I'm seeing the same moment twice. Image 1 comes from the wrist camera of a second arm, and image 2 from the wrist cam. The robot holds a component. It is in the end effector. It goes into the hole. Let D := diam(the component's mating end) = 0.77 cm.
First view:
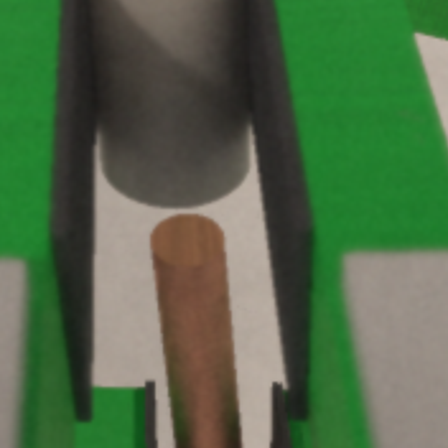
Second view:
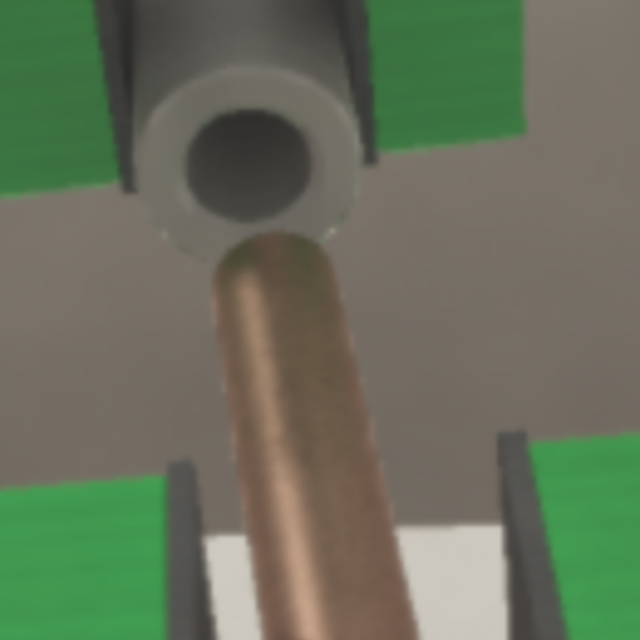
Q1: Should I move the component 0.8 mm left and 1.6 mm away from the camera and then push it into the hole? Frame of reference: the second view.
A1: No. That move goes the wrong way. Tilt the component's tail end 2 degrees left, pivoting on its leading end. Shift the component 0.8 mm left and 1.6 mm toward the camera. Then push it straight in.

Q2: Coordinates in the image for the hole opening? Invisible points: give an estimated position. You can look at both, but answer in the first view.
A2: [175, 160]

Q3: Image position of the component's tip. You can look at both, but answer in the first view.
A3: [187, 239]

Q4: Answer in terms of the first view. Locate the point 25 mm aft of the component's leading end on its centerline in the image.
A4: [204, 410]

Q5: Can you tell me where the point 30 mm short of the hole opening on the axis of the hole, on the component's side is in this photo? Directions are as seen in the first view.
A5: [187, 380]

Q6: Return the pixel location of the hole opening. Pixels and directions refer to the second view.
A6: [248, 172]

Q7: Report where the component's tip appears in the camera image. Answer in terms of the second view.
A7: [274, 286]

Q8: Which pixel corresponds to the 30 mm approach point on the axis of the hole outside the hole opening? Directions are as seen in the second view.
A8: [278, 444]

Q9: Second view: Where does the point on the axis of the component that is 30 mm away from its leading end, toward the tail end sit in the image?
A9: [333, 603]

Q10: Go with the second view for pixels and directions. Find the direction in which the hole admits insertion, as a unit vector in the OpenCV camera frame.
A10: [0.00, -0.52, 0.85]

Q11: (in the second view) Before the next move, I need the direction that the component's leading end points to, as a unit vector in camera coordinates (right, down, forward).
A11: [-0.04, -0.52, 0.85]

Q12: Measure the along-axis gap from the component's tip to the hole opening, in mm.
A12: 11.6 mm

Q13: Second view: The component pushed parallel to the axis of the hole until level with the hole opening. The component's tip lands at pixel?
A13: [263, 192]

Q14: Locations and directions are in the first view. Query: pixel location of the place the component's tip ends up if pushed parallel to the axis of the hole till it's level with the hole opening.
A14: [182, 149]

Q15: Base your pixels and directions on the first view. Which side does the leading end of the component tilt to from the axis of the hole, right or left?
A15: left

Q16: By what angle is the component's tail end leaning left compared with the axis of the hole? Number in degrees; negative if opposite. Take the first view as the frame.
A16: -2

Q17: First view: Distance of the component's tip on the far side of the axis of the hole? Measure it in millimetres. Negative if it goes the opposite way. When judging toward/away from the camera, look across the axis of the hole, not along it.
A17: 1.6
